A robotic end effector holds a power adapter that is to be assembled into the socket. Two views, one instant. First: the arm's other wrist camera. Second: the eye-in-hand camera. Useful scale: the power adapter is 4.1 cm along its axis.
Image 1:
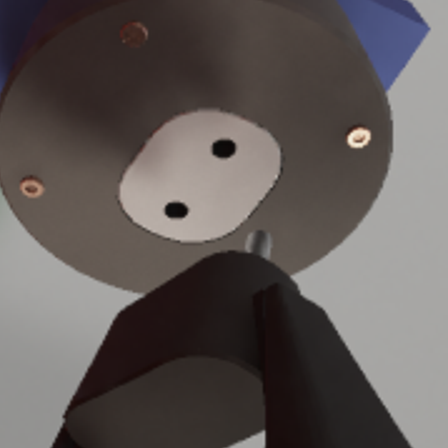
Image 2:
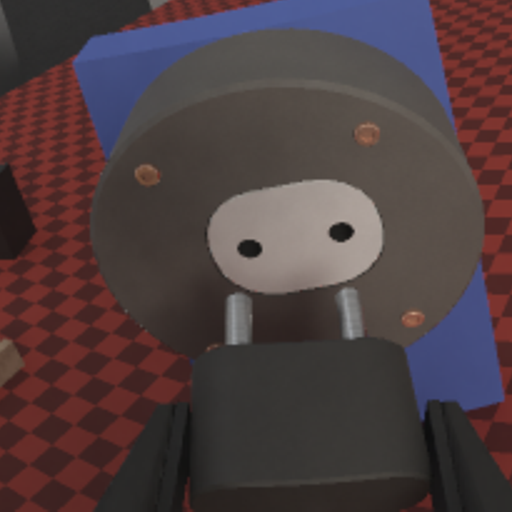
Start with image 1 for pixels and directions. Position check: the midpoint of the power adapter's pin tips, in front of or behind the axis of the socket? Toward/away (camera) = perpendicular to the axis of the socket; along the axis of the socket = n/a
Behind
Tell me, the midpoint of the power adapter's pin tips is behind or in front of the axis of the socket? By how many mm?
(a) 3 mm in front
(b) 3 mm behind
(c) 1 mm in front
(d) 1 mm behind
b
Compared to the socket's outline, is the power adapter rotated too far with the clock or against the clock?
with
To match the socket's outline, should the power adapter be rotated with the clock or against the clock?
against
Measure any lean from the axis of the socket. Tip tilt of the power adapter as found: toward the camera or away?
As found, the tip is tilted 7° away from the camera.
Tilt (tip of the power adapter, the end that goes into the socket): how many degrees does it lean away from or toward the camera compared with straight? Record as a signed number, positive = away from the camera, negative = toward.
7°
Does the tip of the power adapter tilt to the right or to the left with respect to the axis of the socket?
Right
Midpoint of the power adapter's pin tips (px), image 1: (221, 264)
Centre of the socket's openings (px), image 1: (199, 180)
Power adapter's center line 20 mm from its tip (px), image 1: (199, 331)
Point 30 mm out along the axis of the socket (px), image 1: (202, 276)
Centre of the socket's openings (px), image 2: (295, 241)
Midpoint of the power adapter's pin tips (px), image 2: (293, 296)
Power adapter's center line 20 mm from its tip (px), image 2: (301, 389)
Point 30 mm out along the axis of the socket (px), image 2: (294, 337)
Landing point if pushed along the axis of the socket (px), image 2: (293, 224)
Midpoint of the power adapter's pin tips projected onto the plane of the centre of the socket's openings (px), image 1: (216, 190)
